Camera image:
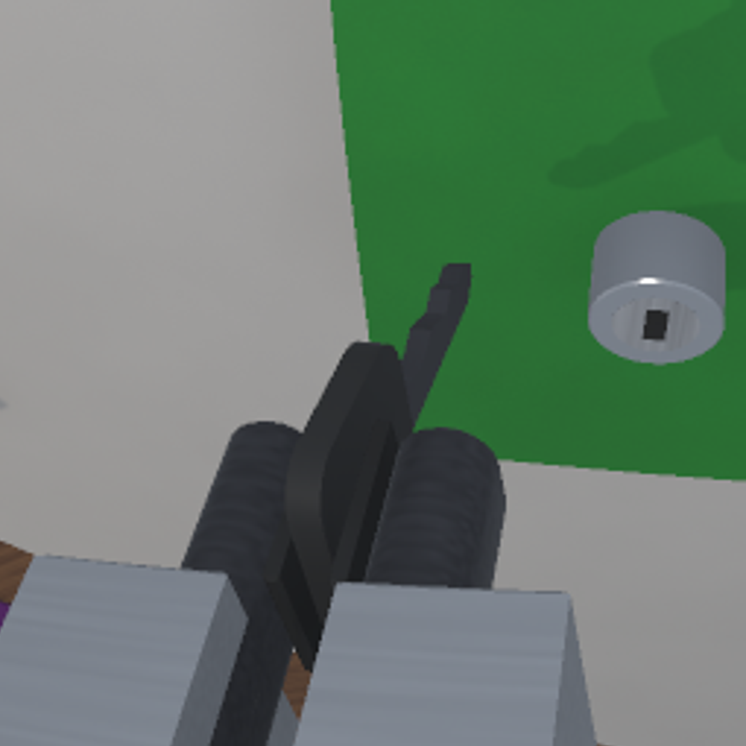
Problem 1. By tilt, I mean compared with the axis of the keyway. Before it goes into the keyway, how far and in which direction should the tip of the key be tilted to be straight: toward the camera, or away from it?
15° toward the camera

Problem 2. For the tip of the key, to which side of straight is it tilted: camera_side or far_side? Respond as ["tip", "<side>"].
["tip", "far_side"]

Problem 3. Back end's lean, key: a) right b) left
b

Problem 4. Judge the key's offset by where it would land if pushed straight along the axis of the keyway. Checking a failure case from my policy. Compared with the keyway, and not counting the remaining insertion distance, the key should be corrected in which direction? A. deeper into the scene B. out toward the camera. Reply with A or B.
A

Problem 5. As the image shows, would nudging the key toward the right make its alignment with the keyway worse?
No
